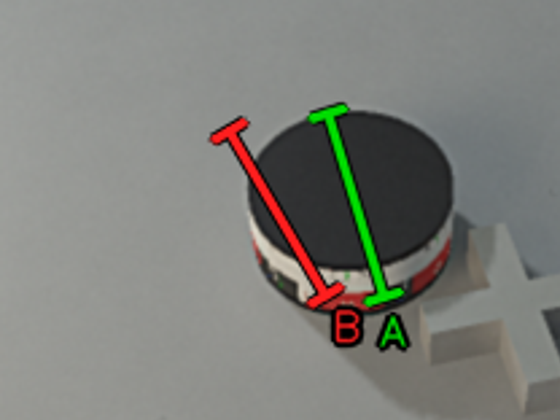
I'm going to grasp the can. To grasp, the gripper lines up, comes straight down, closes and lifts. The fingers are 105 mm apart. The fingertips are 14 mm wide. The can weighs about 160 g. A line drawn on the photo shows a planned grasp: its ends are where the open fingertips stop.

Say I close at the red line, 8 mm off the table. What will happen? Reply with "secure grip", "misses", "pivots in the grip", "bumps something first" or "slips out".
bumps something first
